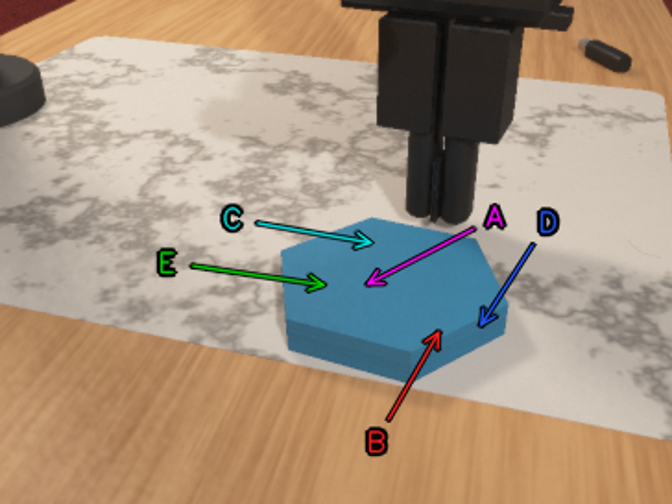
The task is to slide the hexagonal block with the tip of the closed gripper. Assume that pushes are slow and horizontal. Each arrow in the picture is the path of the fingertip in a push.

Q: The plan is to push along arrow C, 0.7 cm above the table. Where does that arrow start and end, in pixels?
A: From [257, 223] to [370, 242]

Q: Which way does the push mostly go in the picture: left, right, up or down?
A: right

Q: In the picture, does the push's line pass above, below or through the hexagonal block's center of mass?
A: Above it

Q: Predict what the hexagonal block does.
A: It slides, and turns clockwise by about 20° (seen from above).
